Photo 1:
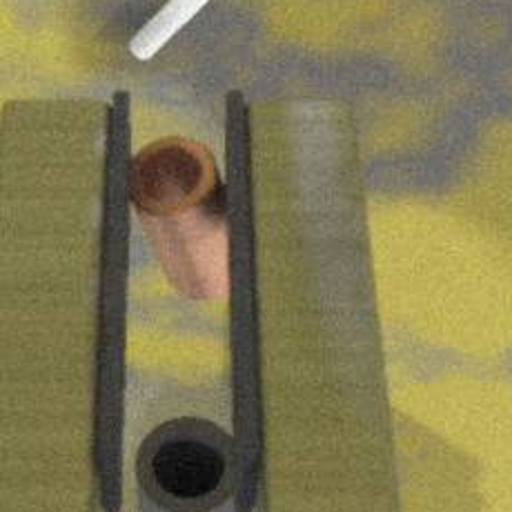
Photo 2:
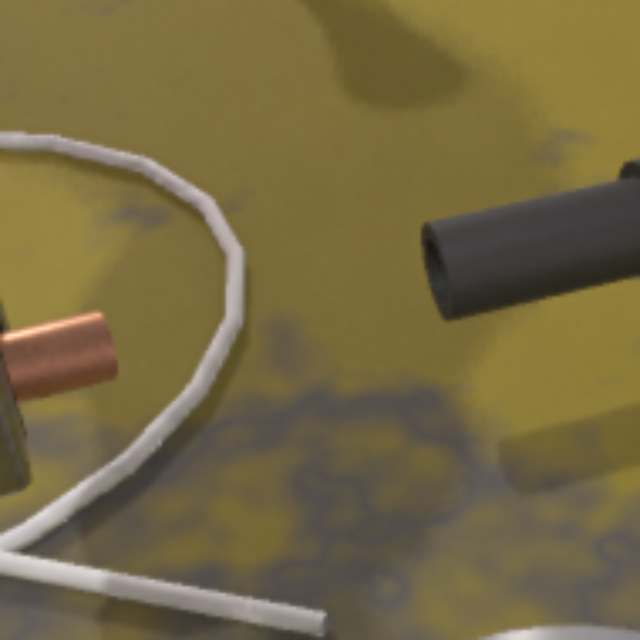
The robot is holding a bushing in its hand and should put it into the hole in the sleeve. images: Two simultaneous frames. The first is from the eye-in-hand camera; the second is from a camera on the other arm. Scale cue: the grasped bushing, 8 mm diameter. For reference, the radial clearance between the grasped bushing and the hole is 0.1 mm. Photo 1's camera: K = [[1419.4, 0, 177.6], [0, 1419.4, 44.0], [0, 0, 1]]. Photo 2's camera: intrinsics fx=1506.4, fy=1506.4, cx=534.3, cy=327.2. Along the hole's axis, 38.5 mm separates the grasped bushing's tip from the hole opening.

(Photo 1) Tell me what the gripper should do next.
Tilt the bushing's back end 11.8° right and 7.0° away from the camera, pivoting on its tip. Shift the bushing 1 mm left and 1 mm towards the camera. Then slide it straight in.
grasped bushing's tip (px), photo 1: [206, 261]
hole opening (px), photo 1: [188, 464]
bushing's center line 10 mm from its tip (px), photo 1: [184, 208]
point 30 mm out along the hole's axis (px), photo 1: [189, 317]
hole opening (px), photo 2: [436, 272]
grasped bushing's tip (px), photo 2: [105, 345]
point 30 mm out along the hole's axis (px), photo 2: [181, 330]
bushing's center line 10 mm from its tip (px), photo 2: [15, 367]
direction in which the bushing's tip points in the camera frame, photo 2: [0.85, -0.24, 0.48]
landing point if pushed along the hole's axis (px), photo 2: [433, 270]
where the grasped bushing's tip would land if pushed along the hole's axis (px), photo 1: [201, 459]
